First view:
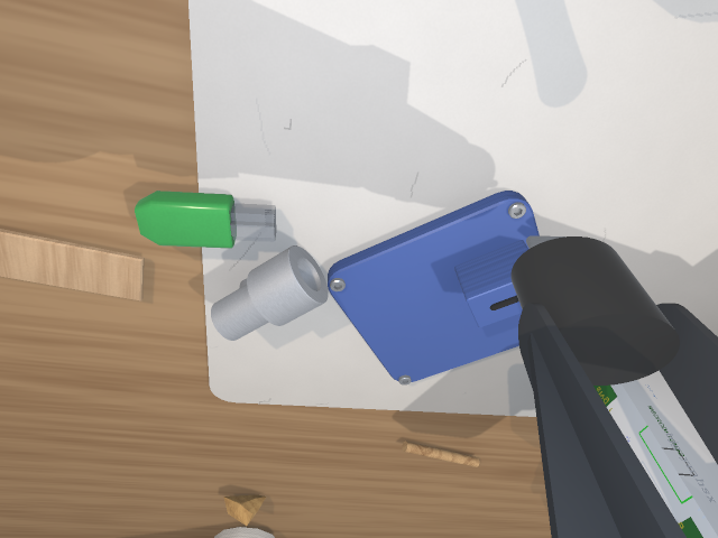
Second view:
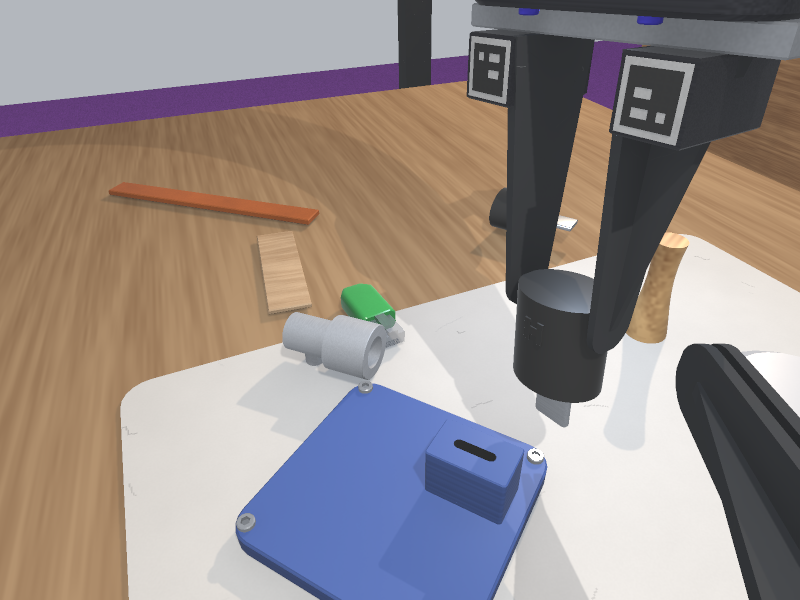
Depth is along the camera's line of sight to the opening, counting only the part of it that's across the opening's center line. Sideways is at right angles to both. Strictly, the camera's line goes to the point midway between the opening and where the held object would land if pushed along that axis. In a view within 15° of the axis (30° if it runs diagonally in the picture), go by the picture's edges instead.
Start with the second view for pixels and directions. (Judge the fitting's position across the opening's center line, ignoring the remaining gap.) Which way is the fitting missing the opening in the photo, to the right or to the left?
It's missing it to the right.

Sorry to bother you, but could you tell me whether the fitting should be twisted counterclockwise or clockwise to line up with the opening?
Counterclockwise

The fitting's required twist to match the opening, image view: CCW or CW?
CCW

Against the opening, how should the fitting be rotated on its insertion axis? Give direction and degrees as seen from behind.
Anticlockwise 26°

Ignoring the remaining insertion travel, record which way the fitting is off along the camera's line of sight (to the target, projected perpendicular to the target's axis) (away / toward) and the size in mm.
Away, 18.9 mm

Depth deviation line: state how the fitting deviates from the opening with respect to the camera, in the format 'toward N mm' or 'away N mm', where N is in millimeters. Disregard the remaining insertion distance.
away 18.9 mm

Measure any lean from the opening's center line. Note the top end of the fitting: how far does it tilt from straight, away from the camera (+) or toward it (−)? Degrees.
6°

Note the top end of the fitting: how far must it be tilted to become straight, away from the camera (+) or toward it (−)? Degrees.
-6°

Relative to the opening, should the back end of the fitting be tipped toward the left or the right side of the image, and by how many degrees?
Toward the right side, 3 degrees

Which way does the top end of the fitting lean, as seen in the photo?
Left
